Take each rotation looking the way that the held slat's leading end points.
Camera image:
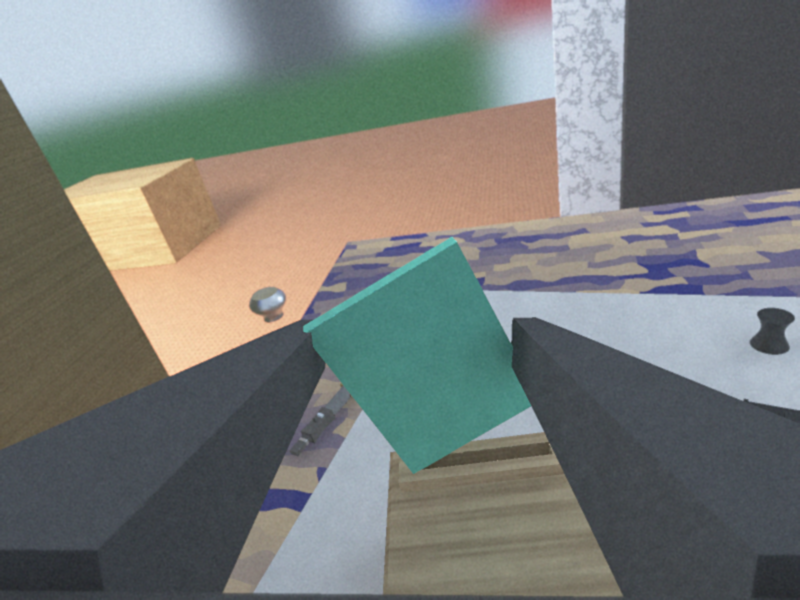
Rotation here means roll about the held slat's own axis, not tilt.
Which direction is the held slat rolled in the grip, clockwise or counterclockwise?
Counterclockwise

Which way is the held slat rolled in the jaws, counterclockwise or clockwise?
Counterclockwise
